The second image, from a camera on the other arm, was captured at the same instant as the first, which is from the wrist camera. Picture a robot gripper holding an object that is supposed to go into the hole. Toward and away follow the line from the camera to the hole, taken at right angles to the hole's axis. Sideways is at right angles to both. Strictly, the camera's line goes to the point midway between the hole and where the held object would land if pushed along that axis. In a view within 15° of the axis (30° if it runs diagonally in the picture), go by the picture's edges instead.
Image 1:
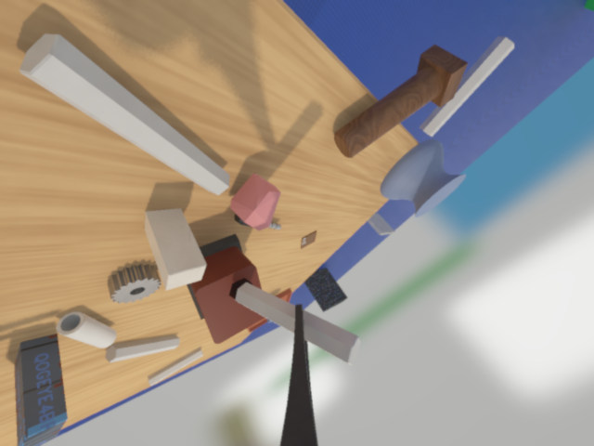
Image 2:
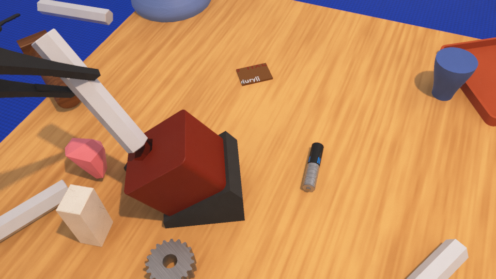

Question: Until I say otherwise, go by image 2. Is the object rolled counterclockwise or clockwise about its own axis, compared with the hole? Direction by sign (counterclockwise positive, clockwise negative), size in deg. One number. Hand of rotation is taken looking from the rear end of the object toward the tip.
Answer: -1
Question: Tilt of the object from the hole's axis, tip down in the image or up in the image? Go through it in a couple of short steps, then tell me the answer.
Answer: Tip at (138, 146)
50 mm back along its center line: (89, 90)
If it were straight, that would be at (78, 109)
The difference has a component of 22.2 px up in the image
At about 1.56 px/mm, that's 22.2 / 1.56 = 14.2 mm
Its rear end leans asin(14.2 / 50) = 16° that way, so its tip points down in the image
Answer: down
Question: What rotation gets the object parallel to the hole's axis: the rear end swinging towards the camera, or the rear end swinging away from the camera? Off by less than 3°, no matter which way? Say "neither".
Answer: towards
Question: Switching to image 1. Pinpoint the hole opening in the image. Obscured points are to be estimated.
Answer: (241, 289)
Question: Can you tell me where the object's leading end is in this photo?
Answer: (243, 293)
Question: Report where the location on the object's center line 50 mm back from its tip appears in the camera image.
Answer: (294, 319)
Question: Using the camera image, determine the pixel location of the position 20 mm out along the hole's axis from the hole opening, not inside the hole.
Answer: (250, 303)
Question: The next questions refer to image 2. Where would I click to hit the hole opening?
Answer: (143, 149)
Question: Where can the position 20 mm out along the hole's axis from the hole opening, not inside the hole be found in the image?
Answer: (121, 136)
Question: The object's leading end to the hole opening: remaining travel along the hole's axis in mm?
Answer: 5.2 mm
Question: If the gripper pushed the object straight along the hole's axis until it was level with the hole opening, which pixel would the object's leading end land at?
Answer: (143, 149)
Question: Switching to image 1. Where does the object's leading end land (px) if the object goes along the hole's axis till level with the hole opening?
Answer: (240, 289)
